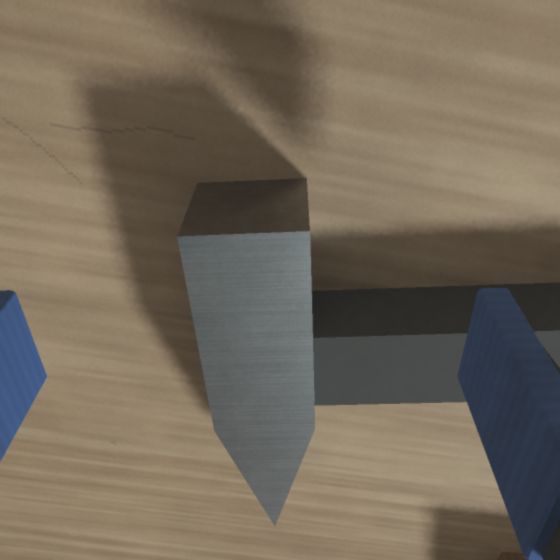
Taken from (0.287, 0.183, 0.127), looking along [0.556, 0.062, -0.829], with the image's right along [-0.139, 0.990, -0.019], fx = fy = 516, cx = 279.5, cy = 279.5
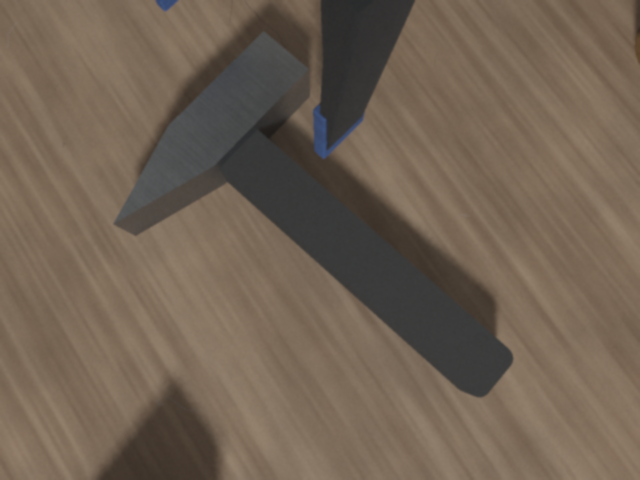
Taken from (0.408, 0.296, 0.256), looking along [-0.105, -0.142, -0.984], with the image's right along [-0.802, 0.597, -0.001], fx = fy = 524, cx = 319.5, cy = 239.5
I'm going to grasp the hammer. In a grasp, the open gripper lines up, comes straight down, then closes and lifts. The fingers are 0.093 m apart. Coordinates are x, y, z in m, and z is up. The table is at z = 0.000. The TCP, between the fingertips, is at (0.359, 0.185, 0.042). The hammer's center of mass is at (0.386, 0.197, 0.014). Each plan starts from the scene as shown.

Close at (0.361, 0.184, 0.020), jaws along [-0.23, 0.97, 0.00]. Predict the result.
It's held firmly, and lifts cleanly.

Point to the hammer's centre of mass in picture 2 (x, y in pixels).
(236, 140)

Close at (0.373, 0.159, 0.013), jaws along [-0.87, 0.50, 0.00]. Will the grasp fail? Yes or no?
Yes

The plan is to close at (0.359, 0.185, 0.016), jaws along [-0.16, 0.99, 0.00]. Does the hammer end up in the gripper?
Yes

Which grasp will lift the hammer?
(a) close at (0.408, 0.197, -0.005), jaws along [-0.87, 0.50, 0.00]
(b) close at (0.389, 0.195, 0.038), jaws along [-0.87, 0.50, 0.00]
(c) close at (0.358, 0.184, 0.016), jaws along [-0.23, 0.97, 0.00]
(c)

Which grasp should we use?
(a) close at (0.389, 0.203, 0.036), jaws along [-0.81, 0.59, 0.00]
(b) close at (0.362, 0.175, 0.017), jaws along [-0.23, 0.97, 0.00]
(b)
